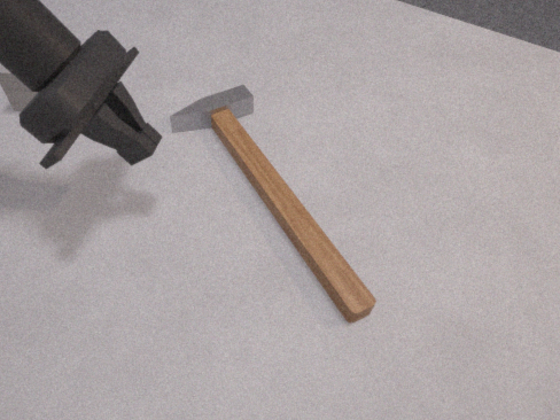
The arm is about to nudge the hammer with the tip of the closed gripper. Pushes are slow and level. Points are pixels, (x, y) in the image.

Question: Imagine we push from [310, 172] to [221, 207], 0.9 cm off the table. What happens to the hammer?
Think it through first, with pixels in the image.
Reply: In the image, it goes mostly left.
The center of mass is at [225, 120].
The push's line passes below the center of mass.
Pushing left, below the center of mass, turns it clockwise.
Answer: It slides, and turns clockwise by about 40° (seen from above).
